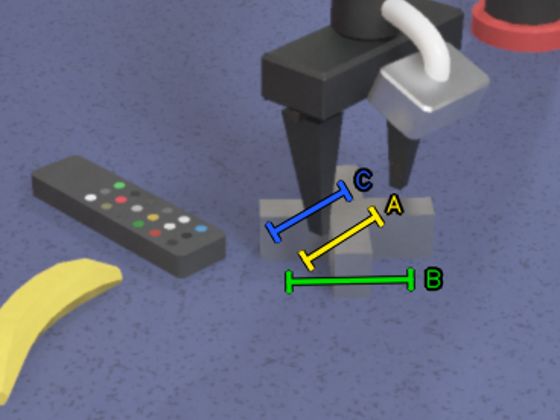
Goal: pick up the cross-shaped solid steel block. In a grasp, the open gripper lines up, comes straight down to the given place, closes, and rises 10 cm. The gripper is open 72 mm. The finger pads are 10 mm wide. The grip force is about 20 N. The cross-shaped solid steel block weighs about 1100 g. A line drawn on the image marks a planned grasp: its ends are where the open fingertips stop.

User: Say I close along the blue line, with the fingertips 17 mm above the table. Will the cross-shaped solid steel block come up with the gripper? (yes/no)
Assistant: no
